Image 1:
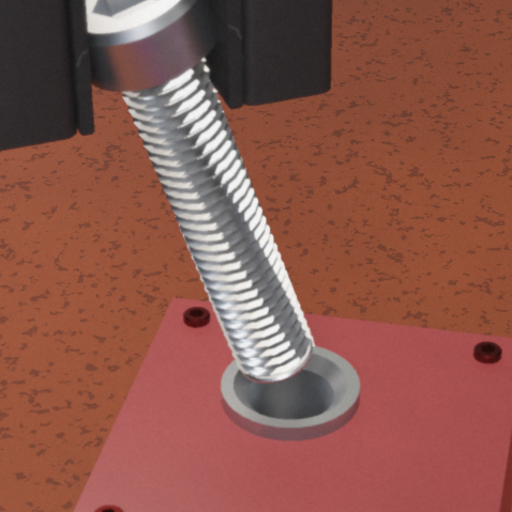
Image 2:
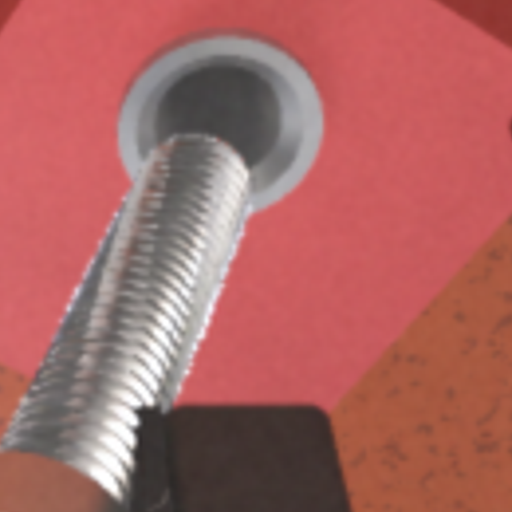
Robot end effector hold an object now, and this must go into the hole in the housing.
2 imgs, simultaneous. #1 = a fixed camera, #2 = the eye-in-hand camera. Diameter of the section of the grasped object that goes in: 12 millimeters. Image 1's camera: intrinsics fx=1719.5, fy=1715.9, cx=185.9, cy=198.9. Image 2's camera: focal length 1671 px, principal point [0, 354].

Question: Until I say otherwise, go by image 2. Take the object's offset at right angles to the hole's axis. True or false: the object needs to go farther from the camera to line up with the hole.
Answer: False
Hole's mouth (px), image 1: [290, 383]
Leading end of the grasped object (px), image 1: [276, 356]
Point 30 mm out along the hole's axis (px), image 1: [289, 217]
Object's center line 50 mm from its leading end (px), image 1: [168, 91]
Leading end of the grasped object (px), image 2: [197, 184]
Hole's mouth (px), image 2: [220, 132]
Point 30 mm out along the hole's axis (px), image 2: [253, 290]
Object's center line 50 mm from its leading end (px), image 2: [58, 492]
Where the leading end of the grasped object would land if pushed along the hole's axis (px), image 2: [191, 149]
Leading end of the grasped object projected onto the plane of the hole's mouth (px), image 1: [277, 395]
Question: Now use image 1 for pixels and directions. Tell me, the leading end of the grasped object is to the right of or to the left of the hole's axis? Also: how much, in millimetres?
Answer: Left, 2.0 mm
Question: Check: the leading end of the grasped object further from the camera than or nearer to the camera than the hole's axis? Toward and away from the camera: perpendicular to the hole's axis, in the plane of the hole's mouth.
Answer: Nearer
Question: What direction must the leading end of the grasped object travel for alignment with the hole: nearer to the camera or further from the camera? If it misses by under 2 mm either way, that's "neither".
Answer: Further
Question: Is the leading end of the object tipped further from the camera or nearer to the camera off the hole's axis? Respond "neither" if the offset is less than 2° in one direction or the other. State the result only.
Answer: Further
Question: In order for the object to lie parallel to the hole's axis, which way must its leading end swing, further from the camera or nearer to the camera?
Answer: Nearer
